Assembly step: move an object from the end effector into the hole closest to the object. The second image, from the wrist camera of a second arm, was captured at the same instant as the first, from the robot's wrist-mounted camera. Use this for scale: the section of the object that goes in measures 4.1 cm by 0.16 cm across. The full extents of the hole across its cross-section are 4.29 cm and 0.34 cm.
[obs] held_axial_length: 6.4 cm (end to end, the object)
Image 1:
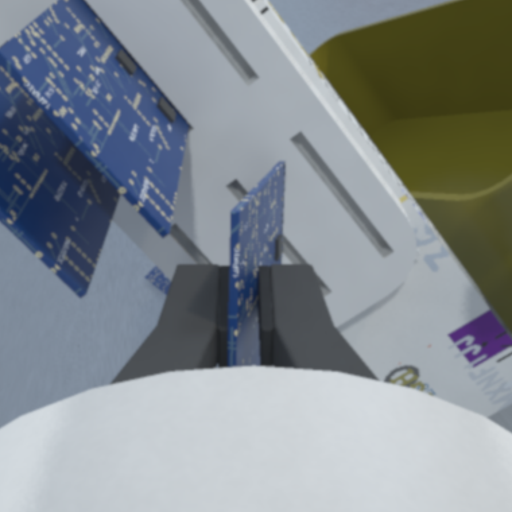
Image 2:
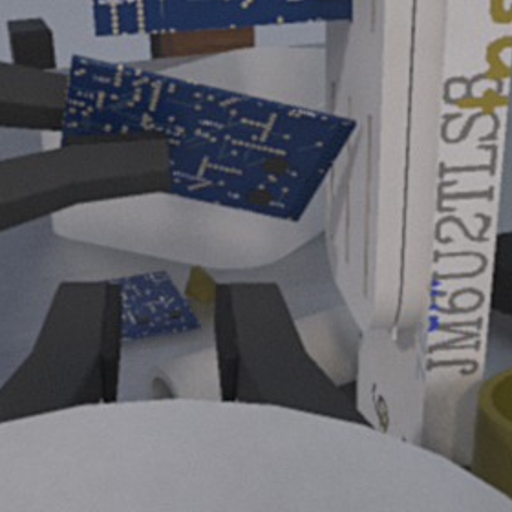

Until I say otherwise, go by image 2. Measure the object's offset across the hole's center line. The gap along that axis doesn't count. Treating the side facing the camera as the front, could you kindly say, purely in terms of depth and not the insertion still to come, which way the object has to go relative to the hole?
Toward the back
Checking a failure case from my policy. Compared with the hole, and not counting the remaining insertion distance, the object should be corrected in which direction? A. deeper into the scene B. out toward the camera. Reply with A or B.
A
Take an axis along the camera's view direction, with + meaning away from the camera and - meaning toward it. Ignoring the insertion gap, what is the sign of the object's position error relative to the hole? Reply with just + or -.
-
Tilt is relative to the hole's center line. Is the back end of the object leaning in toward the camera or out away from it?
toward
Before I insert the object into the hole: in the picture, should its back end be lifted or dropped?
Dropped
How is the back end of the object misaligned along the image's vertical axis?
Tilted up
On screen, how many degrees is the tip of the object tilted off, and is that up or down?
16°, down
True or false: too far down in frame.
False
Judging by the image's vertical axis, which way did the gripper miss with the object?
Up
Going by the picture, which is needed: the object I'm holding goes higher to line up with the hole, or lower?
lower
